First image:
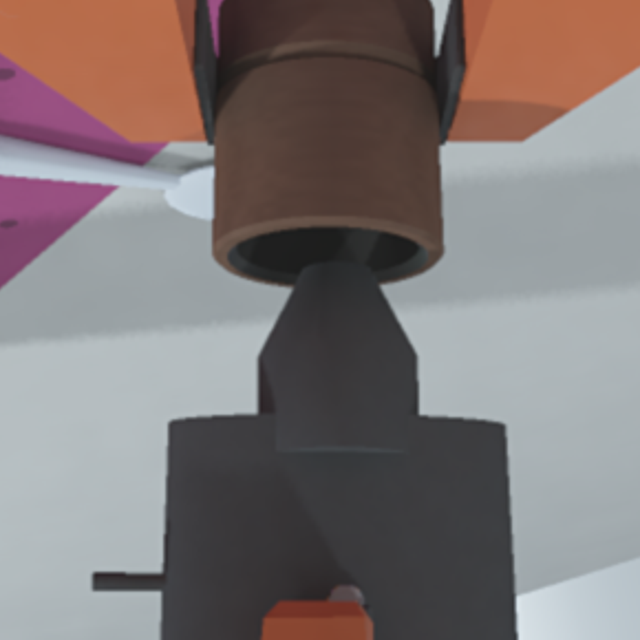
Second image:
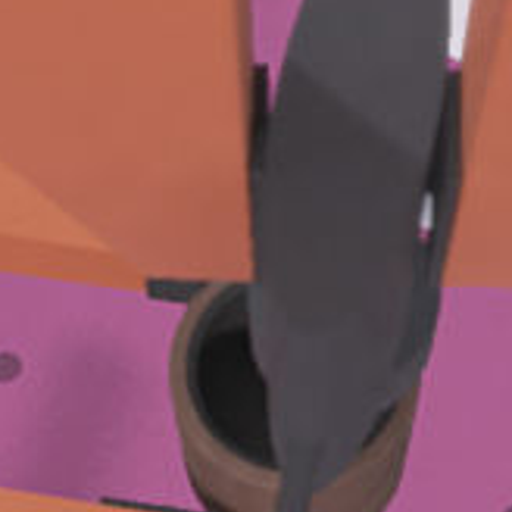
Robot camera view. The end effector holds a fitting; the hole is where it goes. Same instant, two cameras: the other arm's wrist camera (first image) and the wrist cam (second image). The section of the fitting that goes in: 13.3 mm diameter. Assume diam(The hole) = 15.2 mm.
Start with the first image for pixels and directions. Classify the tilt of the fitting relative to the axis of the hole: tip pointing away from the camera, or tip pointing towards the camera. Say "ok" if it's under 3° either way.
ok
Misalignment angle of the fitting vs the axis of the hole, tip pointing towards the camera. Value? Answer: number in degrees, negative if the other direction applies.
0
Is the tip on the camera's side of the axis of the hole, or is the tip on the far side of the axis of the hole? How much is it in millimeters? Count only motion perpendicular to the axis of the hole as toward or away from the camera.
far side, 3 mm
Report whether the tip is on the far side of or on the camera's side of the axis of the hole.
far side
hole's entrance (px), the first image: [327, 258]
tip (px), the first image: [336, 271]
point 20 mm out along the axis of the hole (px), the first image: [329, 506]
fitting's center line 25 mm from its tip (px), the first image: [339, 579]
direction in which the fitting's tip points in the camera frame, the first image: [0.00, -0.92, 0.39]
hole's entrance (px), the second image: [295, 365]
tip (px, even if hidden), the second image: [339, 361]
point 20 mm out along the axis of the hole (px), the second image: [295, 274]
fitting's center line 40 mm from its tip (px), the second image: [355, 147]
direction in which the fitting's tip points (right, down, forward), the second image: [-0.02, 0.36, 0.93]
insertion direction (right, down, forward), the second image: [-0.02, 0.36, 0.93]
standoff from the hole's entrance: 0 mm
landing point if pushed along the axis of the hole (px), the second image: [339, 362]
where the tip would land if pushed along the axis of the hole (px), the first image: [336, 270]
